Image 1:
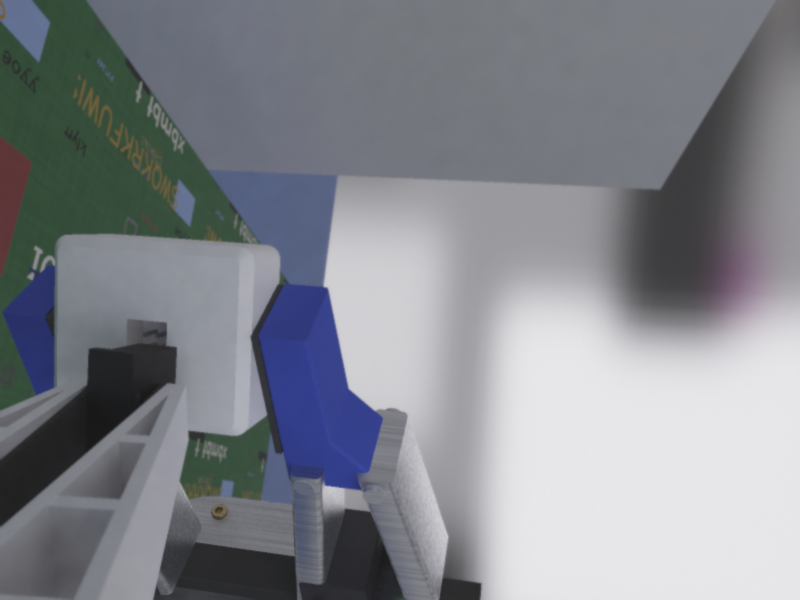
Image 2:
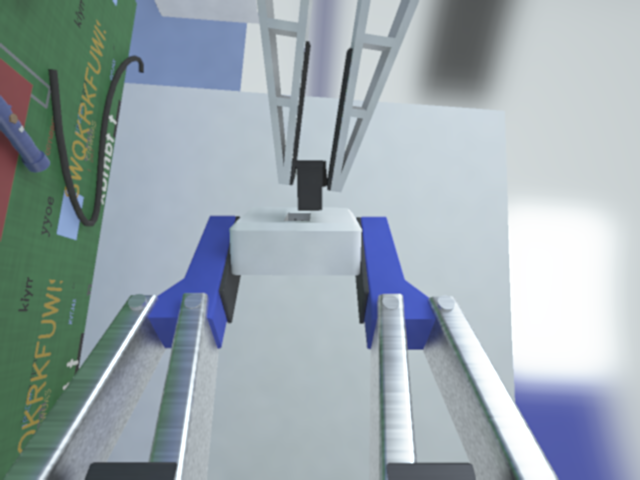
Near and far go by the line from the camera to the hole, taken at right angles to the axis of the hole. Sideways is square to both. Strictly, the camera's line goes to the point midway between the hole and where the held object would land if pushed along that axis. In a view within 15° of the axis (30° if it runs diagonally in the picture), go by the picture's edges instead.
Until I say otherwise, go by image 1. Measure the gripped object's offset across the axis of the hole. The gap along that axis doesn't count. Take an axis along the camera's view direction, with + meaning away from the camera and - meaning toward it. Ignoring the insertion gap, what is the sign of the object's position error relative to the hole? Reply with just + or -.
-
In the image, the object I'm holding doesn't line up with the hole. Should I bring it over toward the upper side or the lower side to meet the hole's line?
upper
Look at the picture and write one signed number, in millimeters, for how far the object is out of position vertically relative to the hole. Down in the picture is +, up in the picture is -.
+4.9 mm
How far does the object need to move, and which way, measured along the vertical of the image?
4.9 mm toward the top
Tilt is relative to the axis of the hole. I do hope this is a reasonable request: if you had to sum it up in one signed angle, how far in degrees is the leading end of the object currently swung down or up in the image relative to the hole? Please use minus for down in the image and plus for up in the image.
-3°
